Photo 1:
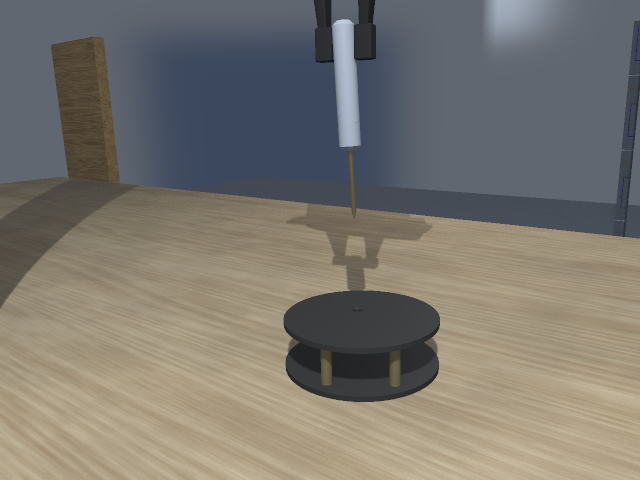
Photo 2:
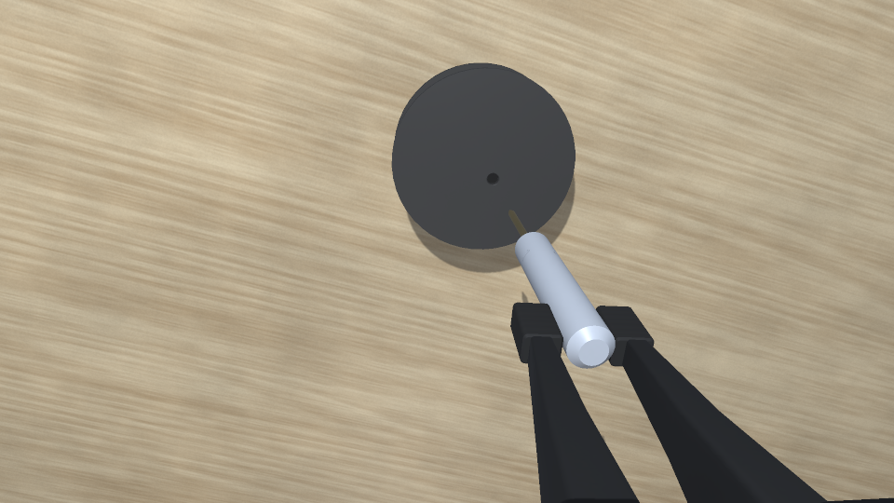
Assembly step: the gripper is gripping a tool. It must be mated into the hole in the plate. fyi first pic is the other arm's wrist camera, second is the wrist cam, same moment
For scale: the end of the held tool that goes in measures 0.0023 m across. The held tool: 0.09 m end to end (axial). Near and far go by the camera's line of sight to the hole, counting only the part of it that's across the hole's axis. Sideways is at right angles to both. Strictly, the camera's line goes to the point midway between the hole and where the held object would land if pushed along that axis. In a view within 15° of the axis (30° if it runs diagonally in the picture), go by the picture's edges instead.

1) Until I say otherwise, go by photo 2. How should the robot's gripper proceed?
Tilt the tool's rear end 2.3° left, pivoting on its tip. Shift the tool 1.0 mm left and 2.1 mm away from the camera. Then slide it straight in.
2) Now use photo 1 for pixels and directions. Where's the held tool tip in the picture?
(354, 218)
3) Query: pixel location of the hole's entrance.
(357, 310)
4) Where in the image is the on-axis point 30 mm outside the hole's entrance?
(356, 253)
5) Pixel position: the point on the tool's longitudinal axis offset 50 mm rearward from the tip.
(348, 112)
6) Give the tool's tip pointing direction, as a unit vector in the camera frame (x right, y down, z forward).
[0.07, 0.97, 0.21]
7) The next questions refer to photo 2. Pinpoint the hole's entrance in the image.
(493, 179)
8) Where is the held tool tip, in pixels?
(509, 210)
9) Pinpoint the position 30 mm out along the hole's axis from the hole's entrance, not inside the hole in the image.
(502, 200)
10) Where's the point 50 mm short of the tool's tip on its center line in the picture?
(545, 270)
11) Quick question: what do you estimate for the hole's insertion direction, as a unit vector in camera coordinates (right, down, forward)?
[-0.04, -0.38, 0.92]
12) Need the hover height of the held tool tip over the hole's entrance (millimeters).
48.0 mm
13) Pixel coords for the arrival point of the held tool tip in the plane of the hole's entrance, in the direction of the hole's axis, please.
(493, 174)
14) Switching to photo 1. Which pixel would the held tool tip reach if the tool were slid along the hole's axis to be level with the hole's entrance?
(355, 311)
